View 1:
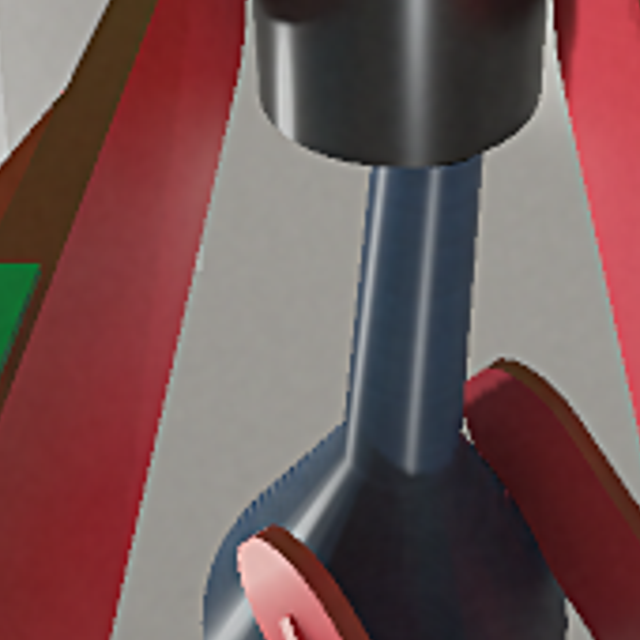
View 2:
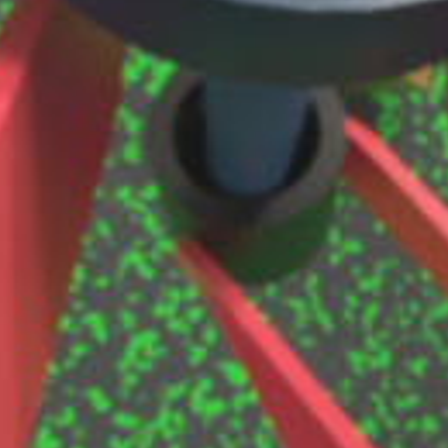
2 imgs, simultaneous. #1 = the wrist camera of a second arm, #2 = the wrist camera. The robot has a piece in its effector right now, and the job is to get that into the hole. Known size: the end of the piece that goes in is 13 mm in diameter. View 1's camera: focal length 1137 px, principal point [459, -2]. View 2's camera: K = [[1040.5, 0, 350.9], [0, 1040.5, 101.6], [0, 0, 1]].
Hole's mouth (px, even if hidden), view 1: [400, 81]
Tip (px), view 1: [429, 134]
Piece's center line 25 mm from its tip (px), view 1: [411, 336]
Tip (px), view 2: [248, 155]
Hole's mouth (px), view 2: [246, 131]
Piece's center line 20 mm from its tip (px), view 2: [257, 88]
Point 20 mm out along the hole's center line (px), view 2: [242, 65]
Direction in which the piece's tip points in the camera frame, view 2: [-0.14, 0.41, 0.90]
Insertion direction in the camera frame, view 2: [-0.07, 0.41, 0.91]
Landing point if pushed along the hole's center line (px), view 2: [249, 164]
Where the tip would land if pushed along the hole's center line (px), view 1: [430, 104]
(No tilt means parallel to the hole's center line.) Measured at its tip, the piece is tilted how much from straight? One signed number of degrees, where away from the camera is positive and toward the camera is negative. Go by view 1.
+2°
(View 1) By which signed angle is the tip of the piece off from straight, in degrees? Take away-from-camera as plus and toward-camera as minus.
+2°
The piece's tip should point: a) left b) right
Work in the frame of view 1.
a
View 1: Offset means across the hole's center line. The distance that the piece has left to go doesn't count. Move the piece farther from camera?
Yes
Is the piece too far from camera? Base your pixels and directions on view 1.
No
